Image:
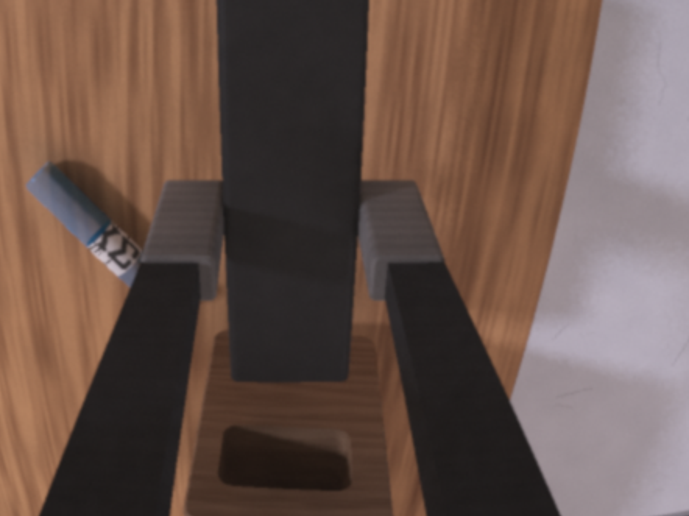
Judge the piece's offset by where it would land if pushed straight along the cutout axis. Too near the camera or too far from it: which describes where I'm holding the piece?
Too far from it.
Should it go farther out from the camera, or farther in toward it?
Farther in toward the camera, 12.3 mm.
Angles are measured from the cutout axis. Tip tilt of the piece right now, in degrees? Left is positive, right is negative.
-2°
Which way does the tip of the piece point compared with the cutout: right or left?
Right
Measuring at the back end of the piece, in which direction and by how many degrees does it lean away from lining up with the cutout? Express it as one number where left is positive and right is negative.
+2°
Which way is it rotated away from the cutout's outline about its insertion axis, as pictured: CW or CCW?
CCW
